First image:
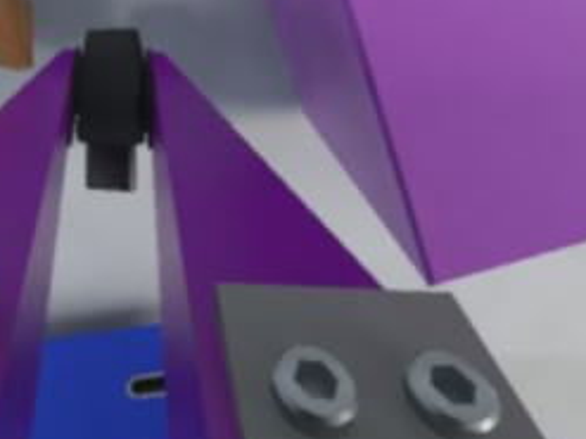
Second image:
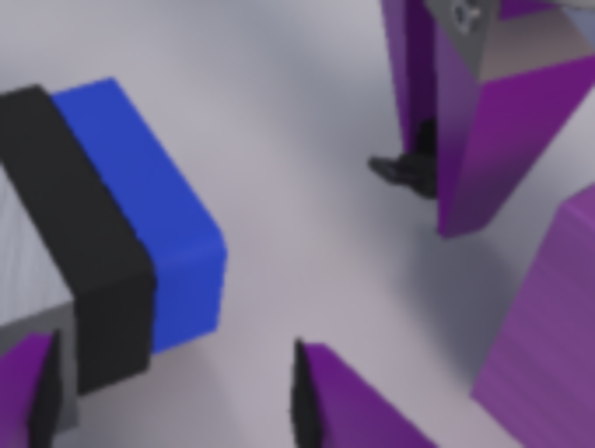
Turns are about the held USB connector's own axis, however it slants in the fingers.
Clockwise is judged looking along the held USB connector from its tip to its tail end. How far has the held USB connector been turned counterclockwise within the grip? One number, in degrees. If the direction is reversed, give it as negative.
20
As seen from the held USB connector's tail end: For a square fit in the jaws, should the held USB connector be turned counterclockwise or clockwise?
counterclockwise
